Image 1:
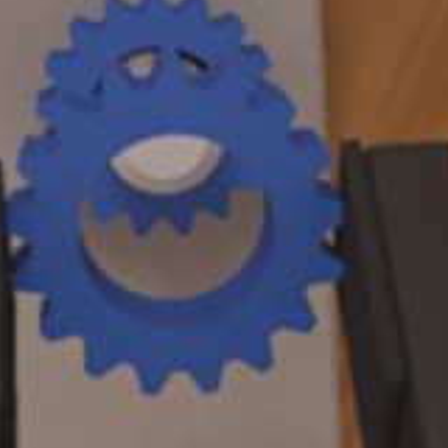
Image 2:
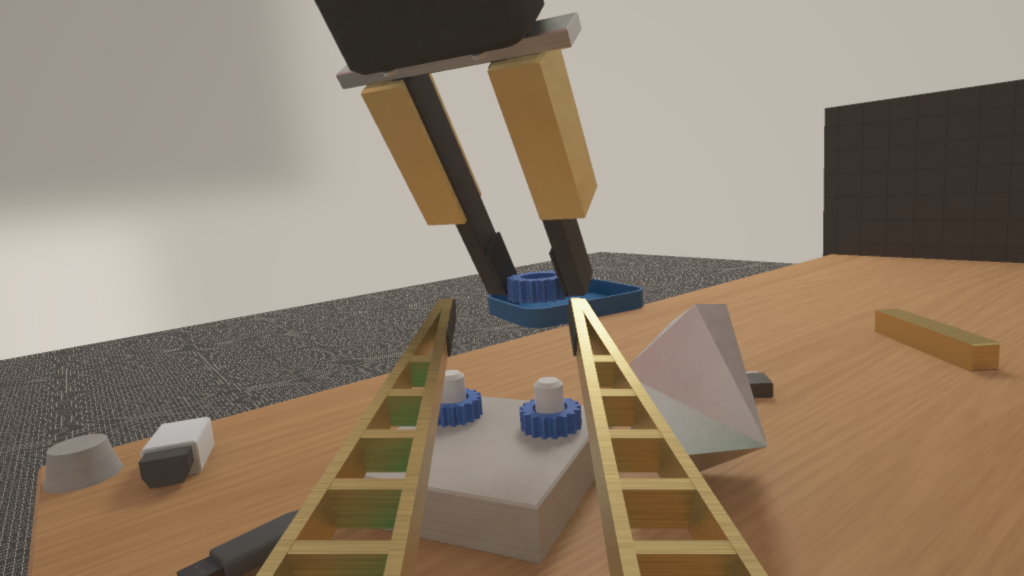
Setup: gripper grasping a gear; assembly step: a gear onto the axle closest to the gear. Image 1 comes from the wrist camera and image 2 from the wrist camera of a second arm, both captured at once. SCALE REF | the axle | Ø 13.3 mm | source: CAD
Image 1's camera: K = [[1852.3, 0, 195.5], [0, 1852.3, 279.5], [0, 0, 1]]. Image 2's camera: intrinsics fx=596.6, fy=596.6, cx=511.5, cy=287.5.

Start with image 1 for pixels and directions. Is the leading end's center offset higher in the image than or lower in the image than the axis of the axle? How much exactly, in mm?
0 mm
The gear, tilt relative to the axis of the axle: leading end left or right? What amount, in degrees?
0°
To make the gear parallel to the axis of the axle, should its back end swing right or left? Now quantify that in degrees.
0°
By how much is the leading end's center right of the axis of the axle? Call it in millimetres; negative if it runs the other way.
-1
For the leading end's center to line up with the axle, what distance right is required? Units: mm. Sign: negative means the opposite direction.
1
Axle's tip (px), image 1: (165, 136)
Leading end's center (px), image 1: (171, 208)
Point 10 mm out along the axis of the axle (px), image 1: (169, 153)
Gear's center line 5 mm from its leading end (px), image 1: (174, 221)
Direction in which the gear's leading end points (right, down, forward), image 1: [-0.06, -0.24, 0.97]
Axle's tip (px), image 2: (548, 380)
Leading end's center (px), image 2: (540, 297)
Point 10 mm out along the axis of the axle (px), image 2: (546, 359)
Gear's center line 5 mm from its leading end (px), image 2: (539, 286)
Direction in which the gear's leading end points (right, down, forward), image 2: [0.08, 0.98, 0.17]
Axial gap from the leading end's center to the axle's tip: 39 mm
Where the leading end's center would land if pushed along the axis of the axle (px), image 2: (545, 379)
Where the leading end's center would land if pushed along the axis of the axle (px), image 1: (153, 133)
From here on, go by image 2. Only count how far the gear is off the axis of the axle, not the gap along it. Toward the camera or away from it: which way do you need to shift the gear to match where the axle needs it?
Toward
